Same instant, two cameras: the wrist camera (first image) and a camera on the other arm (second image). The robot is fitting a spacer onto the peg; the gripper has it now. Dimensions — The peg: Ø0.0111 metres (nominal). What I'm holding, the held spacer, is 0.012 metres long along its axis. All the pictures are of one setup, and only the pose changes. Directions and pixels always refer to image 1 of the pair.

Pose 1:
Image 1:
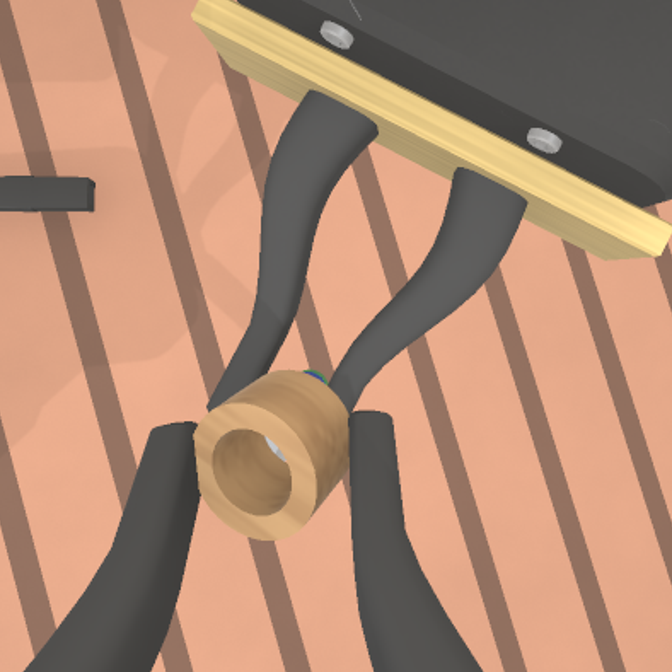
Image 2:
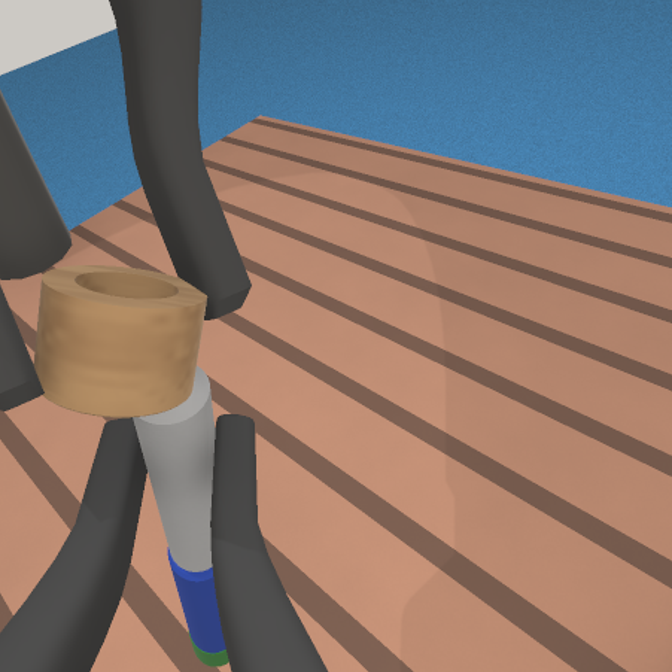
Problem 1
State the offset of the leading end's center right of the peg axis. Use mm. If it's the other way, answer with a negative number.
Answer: 7

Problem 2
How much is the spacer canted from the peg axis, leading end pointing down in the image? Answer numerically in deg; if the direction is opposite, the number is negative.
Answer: -18

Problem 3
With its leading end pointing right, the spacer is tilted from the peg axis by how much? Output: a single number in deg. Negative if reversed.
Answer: 23

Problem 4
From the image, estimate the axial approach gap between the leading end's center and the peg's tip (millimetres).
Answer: 6 mm

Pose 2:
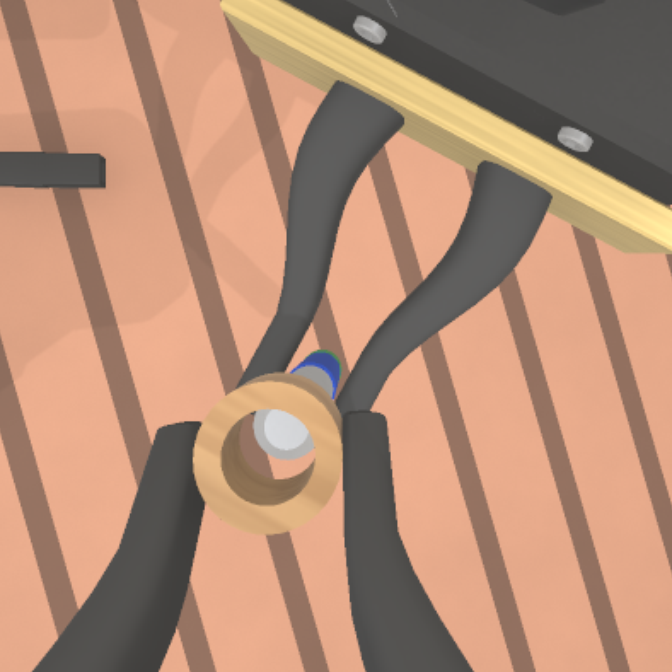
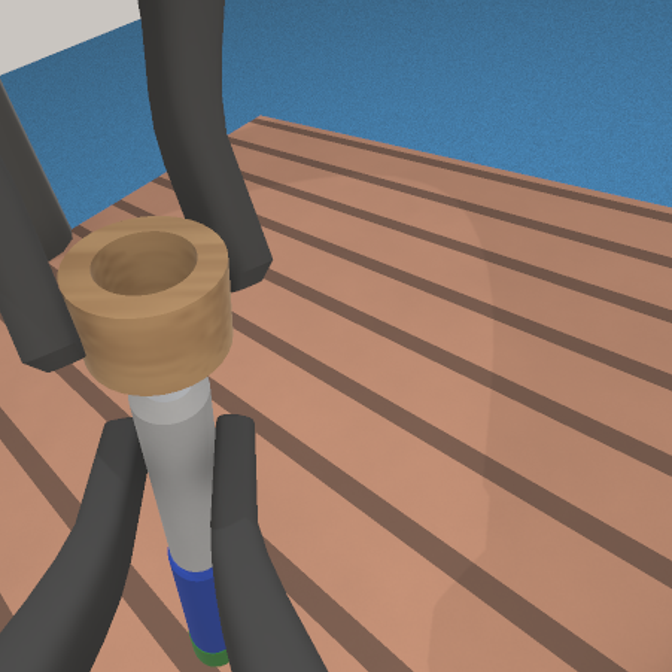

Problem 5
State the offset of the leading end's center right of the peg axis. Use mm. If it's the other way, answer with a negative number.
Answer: 0

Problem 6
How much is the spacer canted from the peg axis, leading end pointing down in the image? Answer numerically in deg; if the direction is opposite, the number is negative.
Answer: 0

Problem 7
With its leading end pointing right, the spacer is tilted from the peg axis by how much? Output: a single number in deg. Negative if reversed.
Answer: 0

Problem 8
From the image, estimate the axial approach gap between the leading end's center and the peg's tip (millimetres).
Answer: 8 mm

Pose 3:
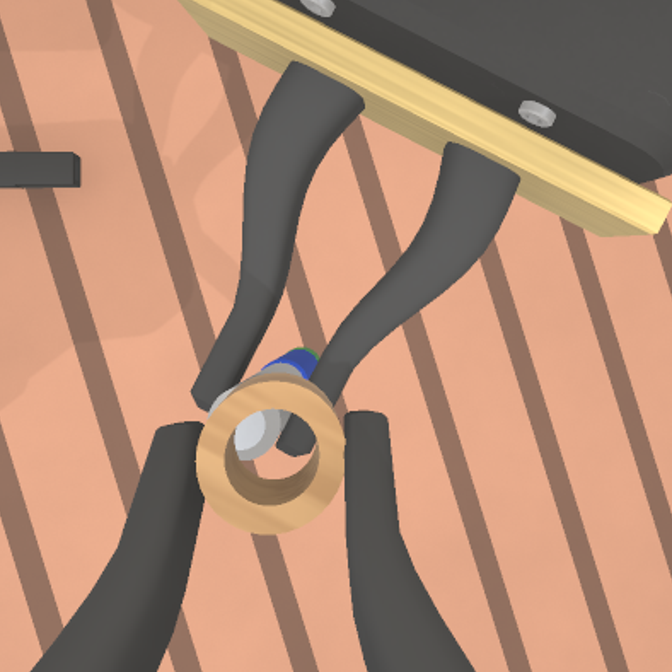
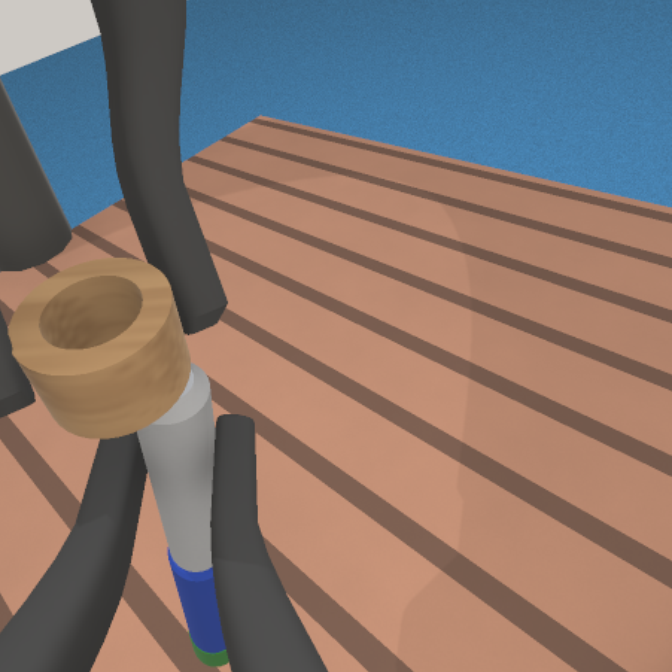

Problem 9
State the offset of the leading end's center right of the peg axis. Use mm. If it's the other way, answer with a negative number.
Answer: 6

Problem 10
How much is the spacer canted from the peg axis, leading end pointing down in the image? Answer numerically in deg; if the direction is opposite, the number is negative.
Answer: 0

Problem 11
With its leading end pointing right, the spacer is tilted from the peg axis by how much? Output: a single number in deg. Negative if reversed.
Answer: -5

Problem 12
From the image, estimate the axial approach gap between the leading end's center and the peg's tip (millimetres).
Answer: 3 mm

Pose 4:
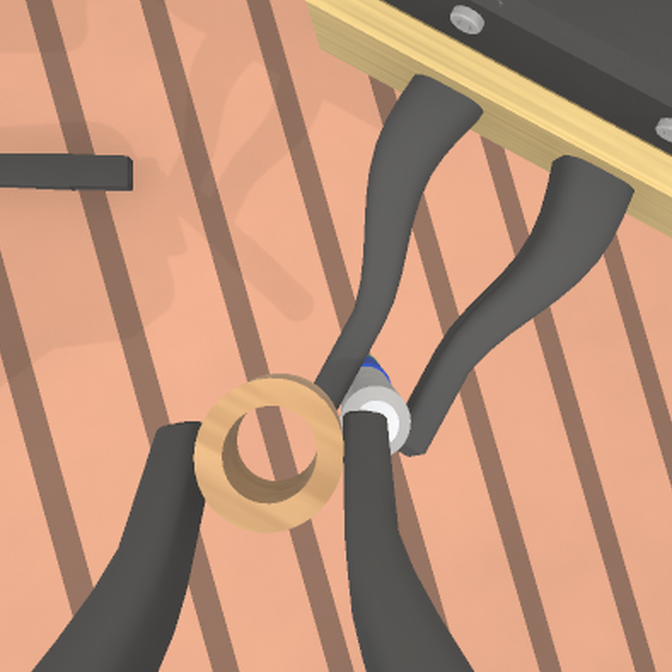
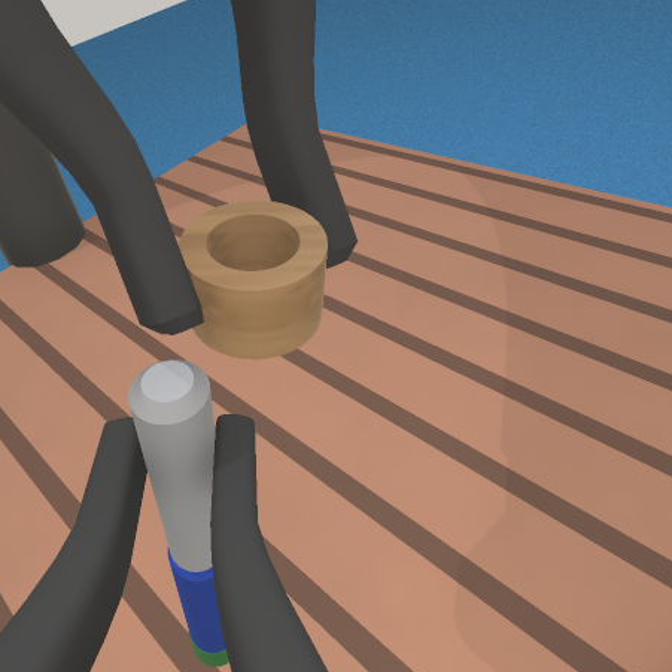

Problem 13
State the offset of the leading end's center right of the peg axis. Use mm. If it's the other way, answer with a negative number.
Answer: -14

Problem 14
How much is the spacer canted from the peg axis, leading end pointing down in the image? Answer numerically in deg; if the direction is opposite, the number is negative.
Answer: 2

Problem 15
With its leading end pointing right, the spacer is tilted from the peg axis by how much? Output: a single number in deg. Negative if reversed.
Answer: -1

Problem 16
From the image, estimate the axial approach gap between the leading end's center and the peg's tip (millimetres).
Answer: 5 mm

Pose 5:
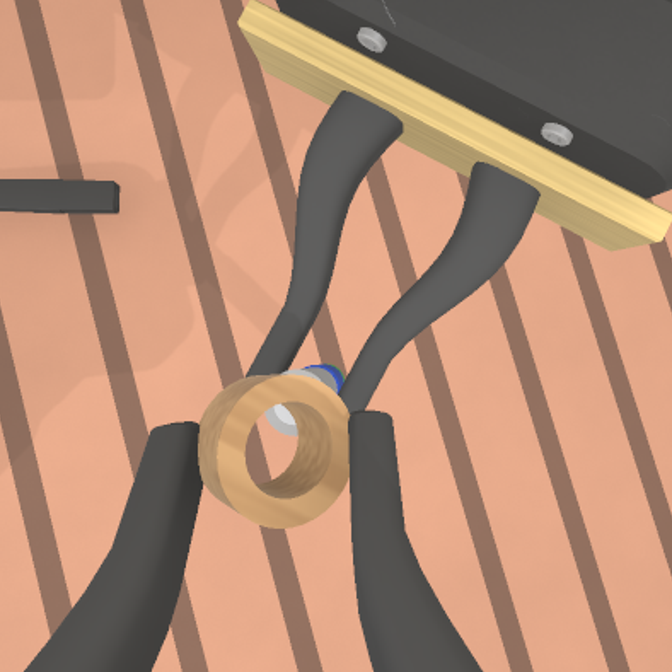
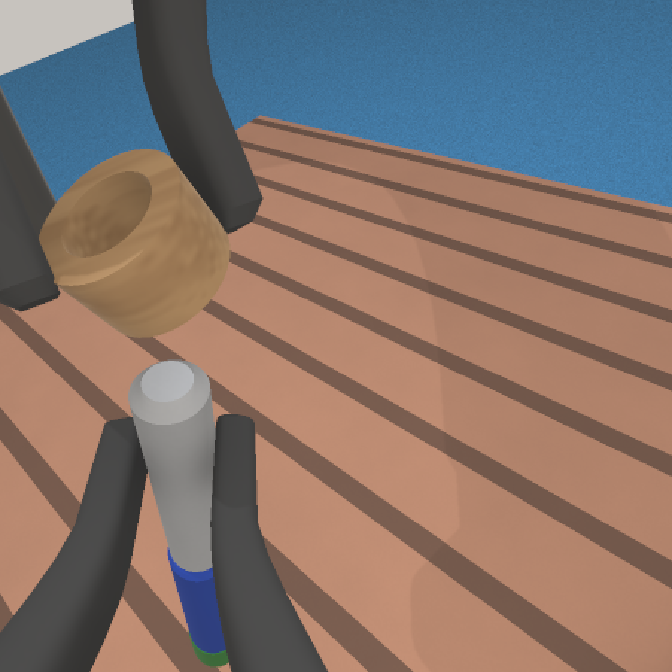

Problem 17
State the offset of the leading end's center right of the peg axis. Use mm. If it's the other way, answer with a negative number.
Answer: -3

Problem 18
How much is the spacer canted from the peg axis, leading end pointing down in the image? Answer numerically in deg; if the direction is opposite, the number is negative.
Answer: 1

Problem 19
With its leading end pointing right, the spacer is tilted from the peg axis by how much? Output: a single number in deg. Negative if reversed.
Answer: -27

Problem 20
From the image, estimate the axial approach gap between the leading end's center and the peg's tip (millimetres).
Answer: 14 mm
